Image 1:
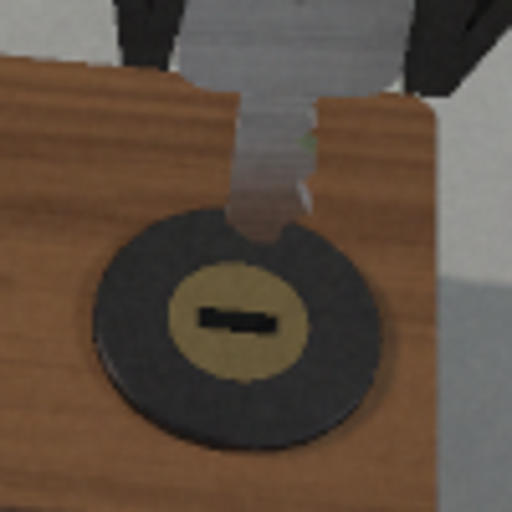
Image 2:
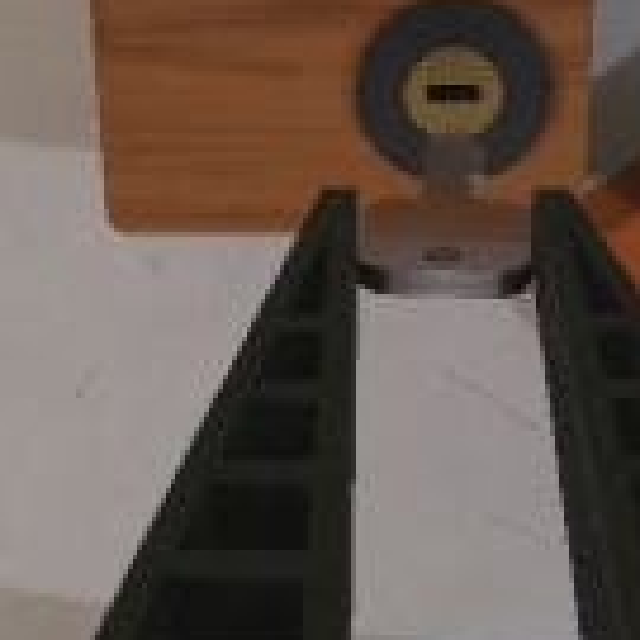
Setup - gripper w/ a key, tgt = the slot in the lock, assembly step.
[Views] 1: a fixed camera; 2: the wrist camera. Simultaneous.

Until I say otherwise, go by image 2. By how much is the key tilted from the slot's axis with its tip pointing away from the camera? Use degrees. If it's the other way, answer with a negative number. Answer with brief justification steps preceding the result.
If it were straight, the key would be seen about 21° from end-on
It's seen about 21° from end-on
Its tail end leans 21 - 21 = 0°
Answer: 0

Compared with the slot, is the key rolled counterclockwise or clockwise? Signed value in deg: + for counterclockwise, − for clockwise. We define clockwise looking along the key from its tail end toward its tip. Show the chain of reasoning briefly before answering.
Across its tip, its midline runs from (449, 137) to (466, 138)
Matched to the slot, that would run from (449, 137) to (466, 138)
So it's rolled about 0°
Answer: 0

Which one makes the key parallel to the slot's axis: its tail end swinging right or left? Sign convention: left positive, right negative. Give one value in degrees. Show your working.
Tip at (458, 137)
30 mm back along its center line: (446, 237)
If it were straight, that would be at (470, 234)
The difference has a component of 24.0 px left
At about 9.15 px/mm, that's 24.0 / 9.15 = 2.6 mm
Its tail end leans asin(2.6 / 30) = 5° that way, so its tip points right
Answer: -5
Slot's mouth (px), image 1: (238, 321)
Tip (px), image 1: (264, 233)
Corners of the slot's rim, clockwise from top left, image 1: (197, 306), (279, 315), (278, 336), (196, 328)
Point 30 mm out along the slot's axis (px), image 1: (292, 133)
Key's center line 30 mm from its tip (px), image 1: (292, 29)
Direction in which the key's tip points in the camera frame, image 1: [0.11, 0.52, 0.85]
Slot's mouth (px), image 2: (453, 93)
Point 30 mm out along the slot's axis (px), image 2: (464, 176)
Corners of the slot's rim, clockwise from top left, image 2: (425, 85), (481, 85), (481, 102), (425, 102)
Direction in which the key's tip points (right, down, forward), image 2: [0.07, -0.44, 0.90]
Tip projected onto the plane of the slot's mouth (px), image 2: (453, 97)
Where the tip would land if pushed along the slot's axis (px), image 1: (237, 326)
